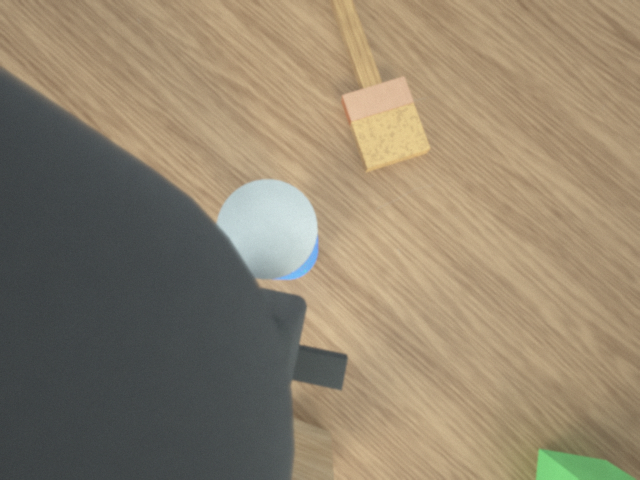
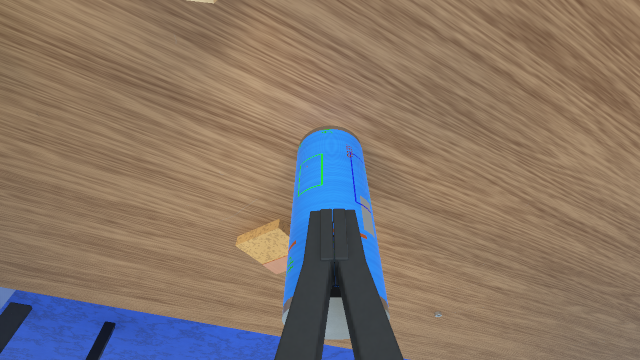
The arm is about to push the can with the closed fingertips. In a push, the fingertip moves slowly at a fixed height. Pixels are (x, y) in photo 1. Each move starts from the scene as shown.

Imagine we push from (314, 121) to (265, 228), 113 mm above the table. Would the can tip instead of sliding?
Yes.

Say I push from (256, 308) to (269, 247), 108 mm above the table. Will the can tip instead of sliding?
Yes.
